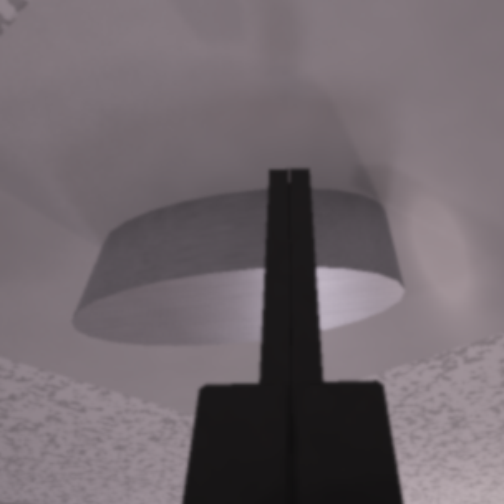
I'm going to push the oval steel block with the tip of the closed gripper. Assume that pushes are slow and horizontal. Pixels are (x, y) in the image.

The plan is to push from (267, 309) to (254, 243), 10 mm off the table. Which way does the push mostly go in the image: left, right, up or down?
up

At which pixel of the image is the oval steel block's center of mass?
(236, 268)

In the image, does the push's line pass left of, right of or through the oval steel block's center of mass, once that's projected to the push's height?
Right of it

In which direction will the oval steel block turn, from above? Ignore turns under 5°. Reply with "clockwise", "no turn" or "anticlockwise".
anticlockwise
